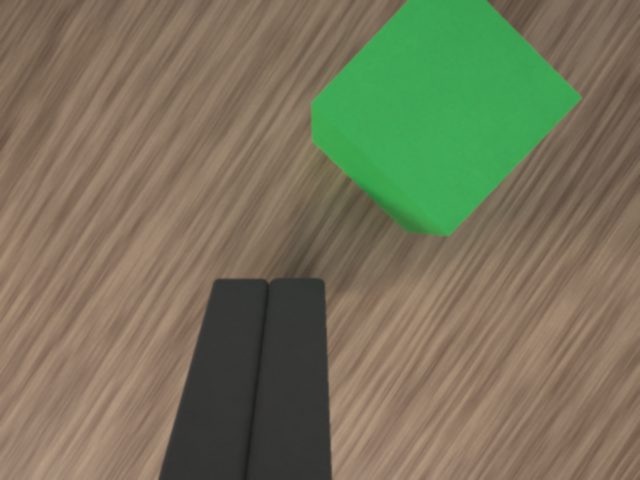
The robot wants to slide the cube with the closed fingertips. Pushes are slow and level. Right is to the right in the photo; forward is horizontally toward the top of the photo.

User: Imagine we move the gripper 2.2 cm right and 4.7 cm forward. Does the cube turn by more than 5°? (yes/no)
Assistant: yes
